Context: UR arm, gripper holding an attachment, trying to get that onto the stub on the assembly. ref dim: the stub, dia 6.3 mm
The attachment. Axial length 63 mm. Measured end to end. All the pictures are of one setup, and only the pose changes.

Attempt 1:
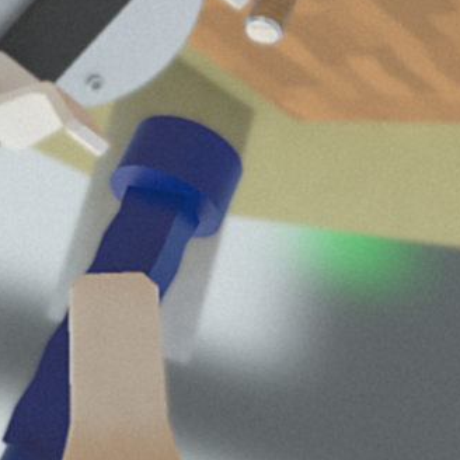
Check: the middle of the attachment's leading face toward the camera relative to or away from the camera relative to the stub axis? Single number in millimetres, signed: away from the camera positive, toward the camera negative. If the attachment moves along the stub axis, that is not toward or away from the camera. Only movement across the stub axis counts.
4.3

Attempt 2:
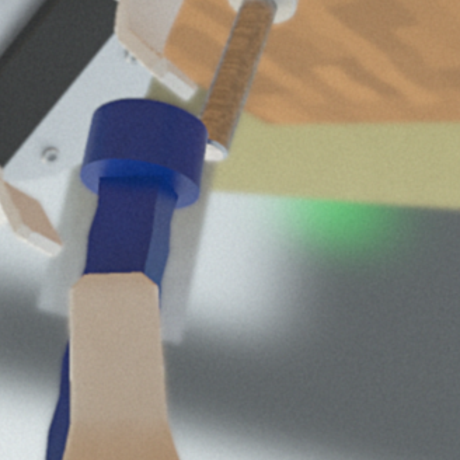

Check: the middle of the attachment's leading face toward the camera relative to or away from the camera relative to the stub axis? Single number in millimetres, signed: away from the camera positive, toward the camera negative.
-4.4

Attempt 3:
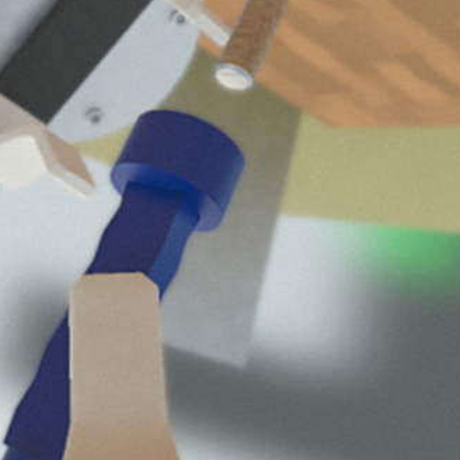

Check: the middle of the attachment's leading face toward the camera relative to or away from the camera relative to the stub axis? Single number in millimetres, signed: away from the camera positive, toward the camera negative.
0.5

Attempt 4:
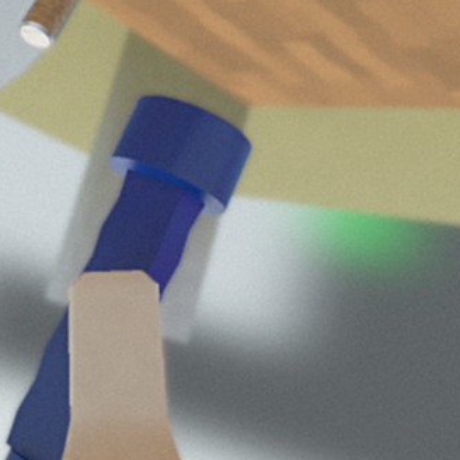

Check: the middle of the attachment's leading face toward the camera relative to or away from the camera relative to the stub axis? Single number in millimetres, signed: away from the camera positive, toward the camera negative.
-10.8

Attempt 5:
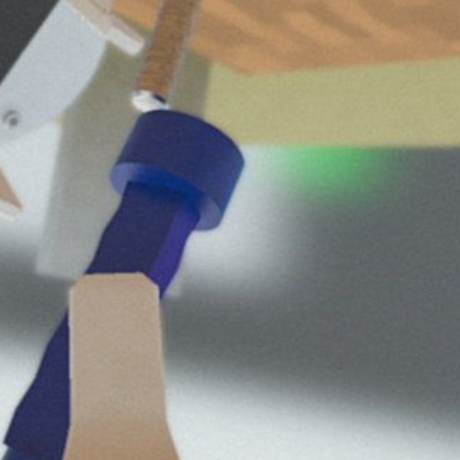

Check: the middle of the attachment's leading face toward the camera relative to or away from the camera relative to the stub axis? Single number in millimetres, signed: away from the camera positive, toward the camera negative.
-0.6

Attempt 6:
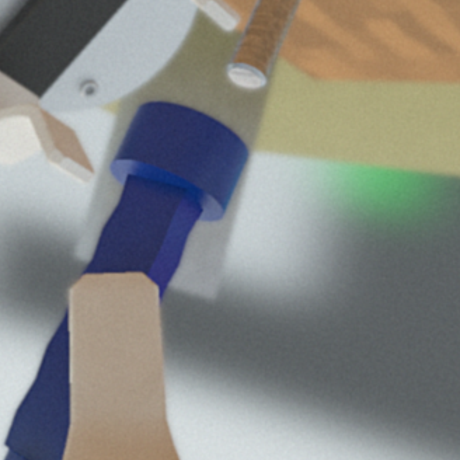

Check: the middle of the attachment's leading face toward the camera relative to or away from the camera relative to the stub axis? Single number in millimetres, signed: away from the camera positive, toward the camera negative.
0.2

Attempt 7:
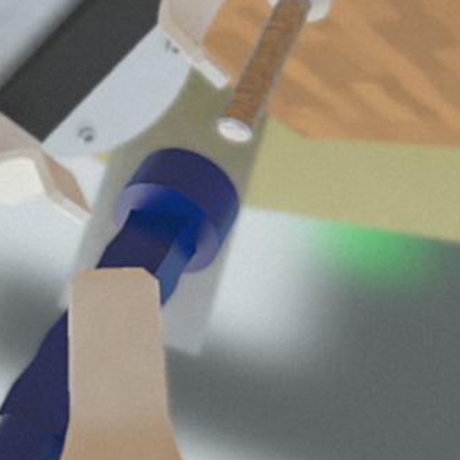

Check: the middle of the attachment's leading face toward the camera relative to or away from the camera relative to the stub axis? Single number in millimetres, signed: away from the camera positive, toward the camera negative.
1.3

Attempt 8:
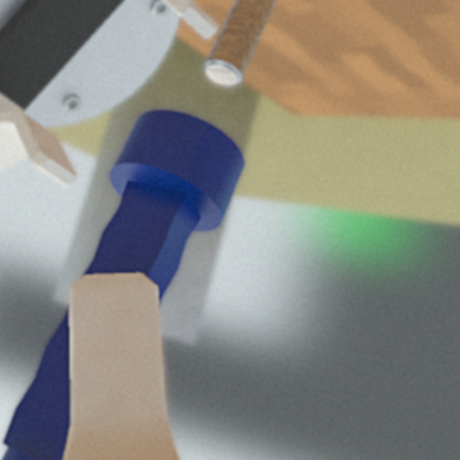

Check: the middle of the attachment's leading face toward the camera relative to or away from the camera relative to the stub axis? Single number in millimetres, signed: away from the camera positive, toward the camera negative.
0.0
